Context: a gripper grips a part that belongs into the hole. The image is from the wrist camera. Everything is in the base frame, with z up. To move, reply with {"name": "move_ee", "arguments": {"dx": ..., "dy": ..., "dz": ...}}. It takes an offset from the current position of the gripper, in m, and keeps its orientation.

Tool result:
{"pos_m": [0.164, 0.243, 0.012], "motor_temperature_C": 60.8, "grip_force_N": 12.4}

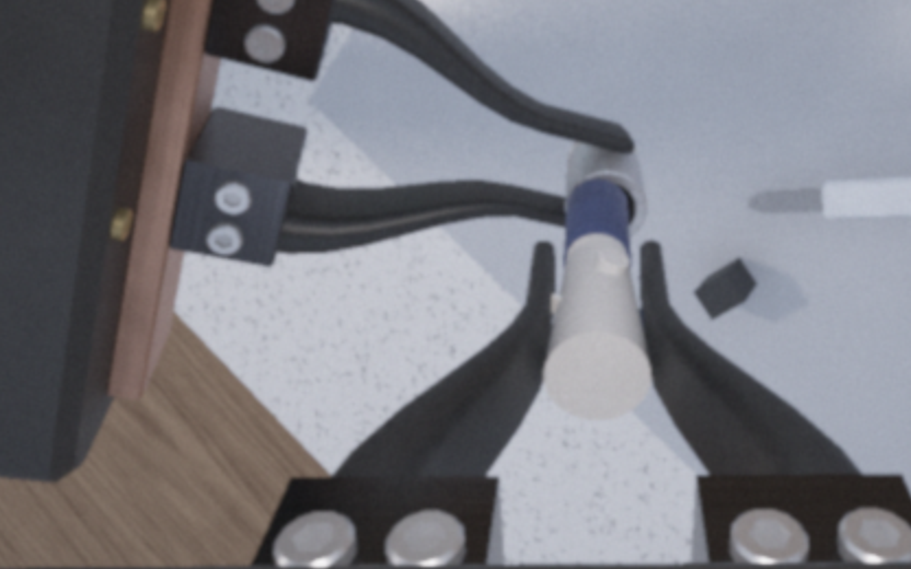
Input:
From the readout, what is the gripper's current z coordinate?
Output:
0.012
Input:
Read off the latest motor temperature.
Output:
60.8 C
